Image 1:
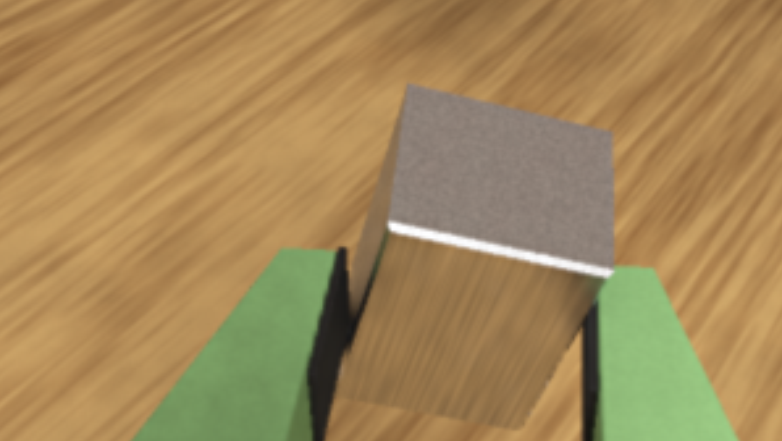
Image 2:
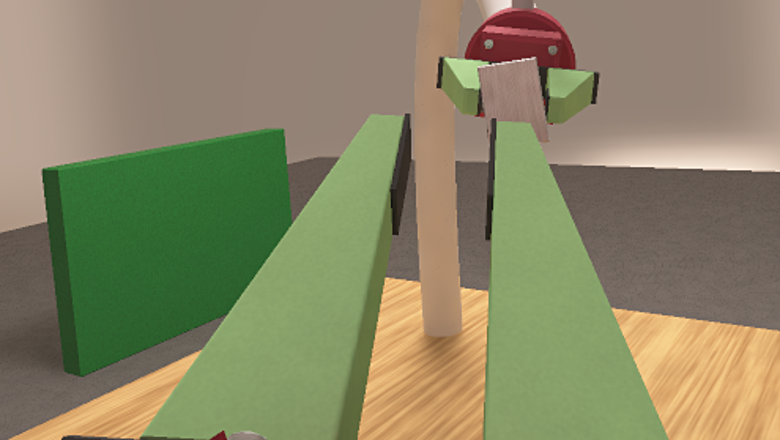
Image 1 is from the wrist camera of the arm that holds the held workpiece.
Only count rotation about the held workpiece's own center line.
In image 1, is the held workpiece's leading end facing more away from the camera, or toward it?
Away
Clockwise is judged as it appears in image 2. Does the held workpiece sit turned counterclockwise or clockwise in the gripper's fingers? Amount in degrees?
14.7° counterclockwise
